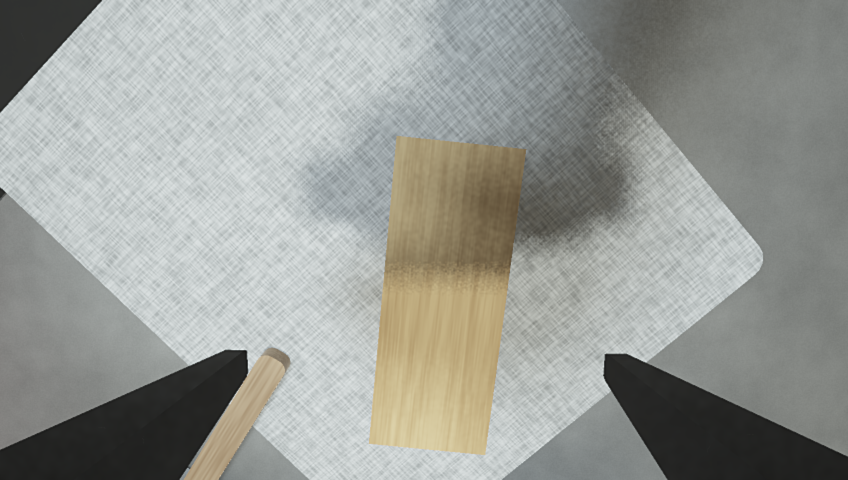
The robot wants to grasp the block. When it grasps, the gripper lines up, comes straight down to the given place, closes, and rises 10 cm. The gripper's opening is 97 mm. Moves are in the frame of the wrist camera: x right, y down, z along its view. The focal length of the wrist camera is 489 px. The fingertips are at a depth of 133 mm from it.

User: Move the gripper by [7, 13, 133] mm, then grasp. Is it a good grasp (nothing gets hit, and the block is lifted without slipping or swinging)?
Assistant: Yes.
